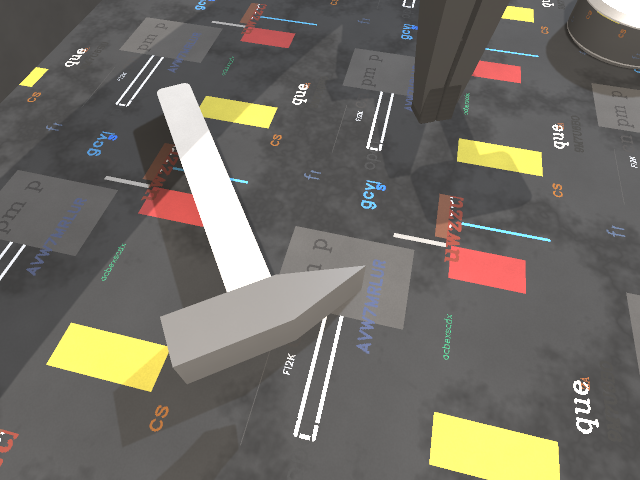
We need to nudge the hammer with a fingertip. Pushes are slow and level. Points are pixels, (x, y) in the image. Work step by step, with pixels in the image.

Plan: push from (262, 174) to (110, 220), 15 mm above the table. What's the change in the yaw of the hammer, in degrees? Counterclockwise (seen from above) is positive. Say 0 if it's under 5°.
Center of mass: (248, 302)
Looking along the push, its line passes 70 mm right of the center of mass.
Pushing on the right turns it counterclockwise.
Answer: 44
